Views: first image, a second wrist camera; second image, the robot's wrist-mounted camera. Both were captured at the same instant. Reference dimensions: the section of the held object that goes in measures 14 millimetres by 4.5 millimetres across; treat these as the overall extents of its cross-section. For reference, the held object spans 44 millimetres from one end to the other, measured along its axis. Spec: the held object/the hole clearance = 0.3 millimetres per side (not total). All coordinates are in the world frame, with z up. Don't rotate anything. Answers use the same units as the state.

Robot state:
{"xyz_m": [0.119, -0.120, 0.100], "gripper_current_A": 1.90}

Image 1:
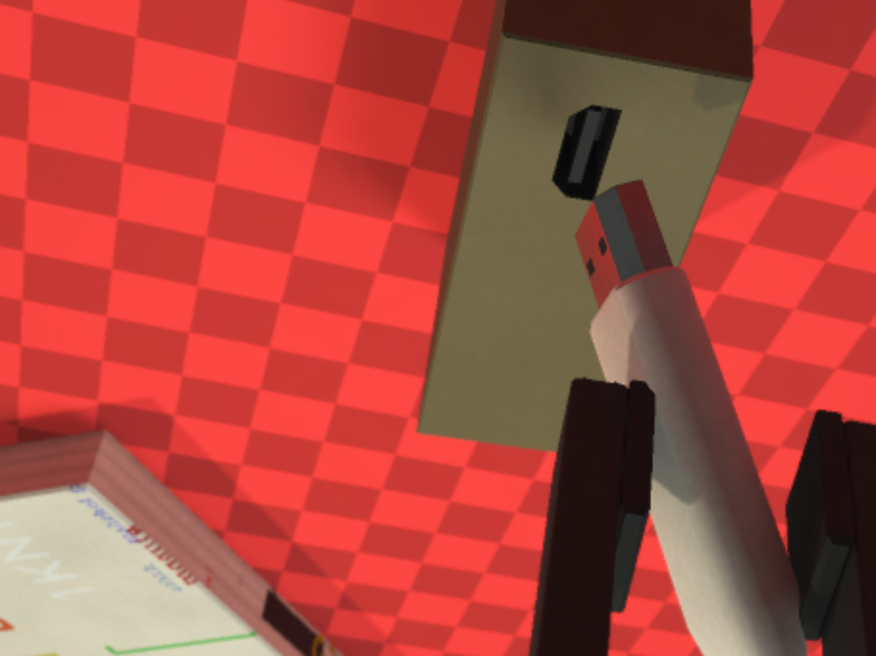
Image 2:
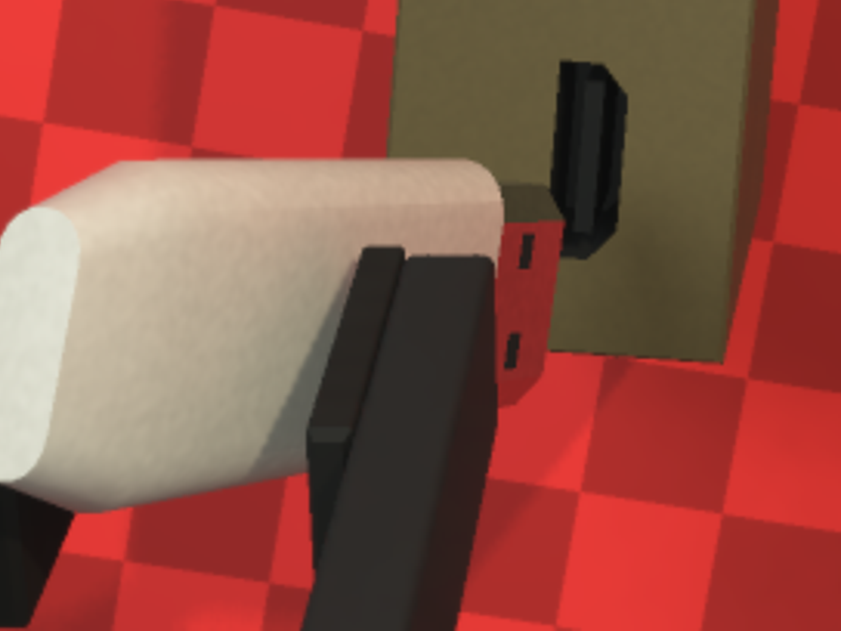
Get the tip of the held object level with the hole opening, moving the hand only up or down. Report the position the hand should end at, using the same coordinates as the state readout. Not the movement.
[0.119, -0.120, 0.089]
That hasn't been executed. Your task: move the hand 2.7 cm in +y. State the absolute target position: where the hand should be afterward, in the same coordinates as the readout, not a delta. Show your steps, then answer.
Now at [0.119, -0.120, 0.100]
Move by [0.000, 0.027, 0.000]
x: 0.119 + 0.000 = 0.119
y: -0.120 + 0.027 = -0.093
z: 0.100 + 0.000 = 0.100
So: [0.119, -0.093, 0.100]
